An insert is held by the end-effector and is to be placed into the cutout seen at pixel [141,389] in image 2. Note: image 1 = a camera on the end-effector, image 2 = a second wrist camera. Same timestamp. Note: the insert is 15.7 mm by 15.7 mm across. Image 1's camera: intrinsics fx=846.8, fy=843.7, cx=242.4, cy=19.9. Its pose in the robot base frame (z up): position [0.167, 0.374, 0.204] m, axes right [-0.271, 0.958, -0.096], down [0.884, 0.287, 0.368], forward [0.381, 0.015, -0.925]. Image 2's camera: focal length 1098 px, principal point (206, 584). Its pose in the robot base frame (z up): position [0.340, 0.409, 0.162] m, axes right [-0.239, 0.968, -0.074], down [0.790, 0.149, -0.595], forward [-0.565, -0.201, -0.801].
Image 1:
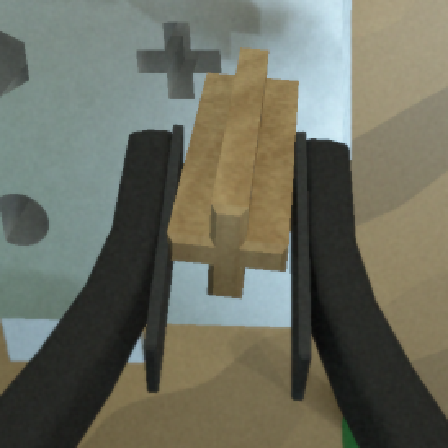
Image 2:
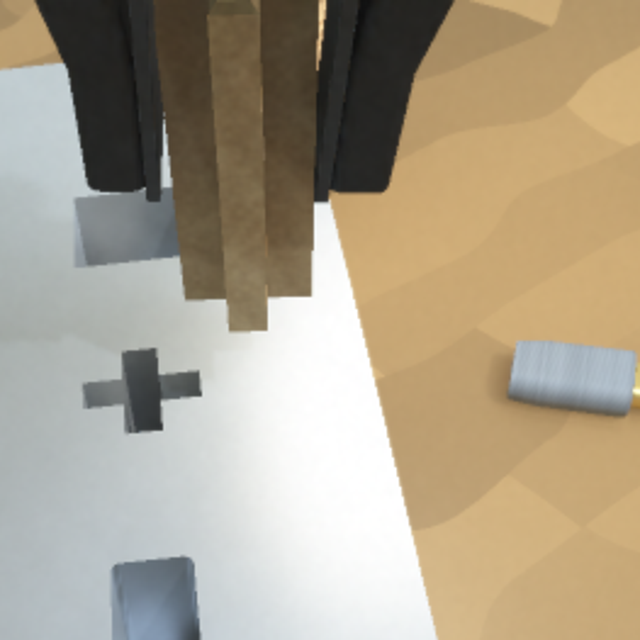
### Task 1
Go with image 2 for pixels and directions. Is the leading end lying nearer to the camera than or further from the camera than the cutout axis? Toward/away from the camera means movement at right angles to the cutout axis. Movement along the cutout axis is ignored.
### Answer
further

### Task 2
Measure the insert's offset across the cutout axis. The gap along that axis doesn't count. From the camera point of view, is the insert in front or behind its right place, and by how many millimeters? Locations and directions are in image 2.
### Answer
Behind, 1.4 mm

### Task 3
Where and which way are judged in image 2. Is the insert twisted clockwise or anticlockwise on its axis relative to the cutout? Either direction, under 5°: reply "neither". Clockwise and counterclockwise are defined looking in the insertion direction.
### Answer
clockwise

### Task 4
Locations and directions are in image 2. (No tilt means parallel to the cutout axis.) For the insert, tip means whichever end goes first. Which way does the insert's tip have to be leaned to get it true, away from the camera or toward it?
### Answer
Toward

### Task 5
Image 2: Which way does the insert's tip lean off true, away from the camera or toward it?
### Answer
Away
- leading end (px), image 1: (252, 85)
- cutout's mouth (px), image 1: (178, 61)
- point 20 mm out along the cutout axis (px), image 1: (158, 110)
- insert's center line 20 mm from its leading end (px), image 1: (241, 155)
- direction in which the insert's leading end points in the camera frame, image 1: [0.09, -0.46, 0.88]
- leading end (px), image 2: (248, 289)
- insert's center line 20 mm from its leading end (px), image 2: (242, 154)
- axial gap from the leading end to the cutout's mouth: 13.3 mm
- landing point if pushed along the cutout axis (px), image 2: (252, 369)
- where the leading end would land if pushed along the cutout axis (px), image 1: (258, 54)

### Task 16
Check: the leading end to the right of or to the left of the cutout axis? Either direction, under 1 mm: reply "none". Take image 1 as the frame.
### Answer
right
